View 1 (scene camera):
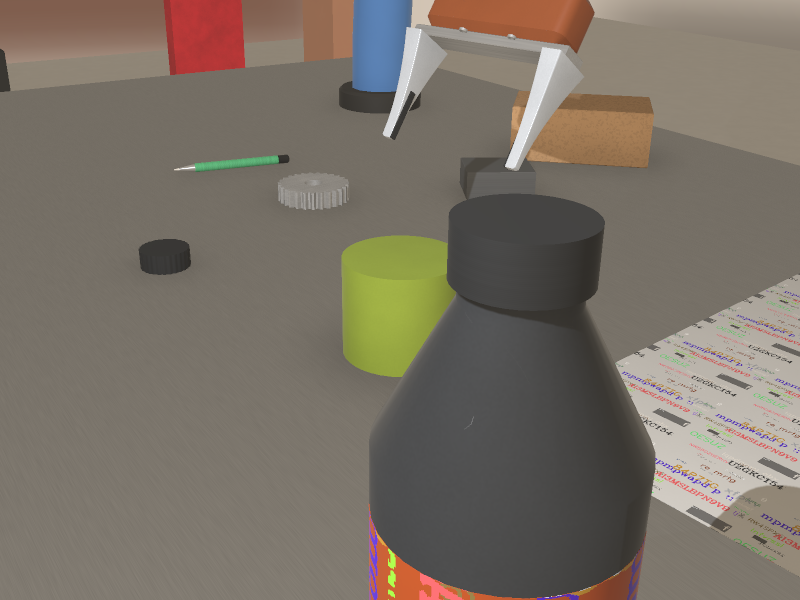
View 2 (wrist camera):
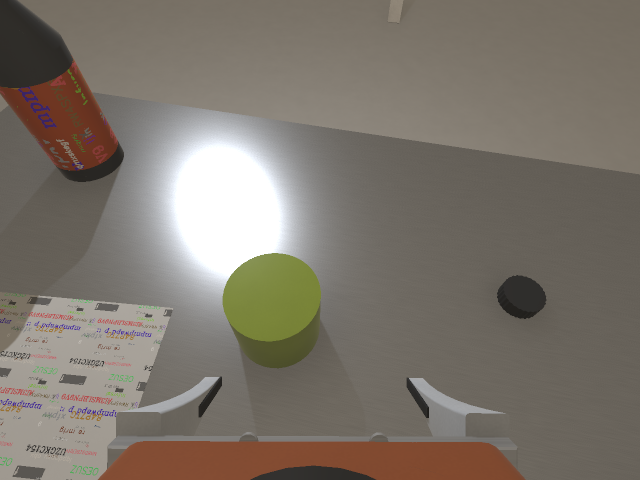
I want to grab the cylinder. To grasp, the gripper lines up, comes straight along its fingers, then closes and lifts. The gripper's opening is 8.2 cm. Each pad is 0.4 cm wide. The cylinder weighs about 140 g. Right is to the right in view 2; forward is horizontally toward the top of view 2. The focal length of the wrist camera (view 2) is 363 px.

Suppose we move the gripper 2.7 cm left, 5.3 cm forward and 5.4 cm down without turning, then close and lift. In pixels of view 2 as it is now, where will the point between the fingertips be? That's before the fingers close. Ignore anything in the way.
[273, 319]

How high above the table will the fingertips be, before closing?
3.5 cm

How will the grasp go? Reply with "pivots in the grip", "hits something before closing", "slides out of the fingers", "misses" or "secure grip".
secure grip

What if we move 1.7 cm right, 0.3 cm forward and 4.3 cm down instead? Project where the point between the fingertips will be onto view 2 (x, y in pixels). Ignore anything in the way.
[344, 397]

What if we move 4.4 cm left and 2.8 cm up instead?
[199, 361]
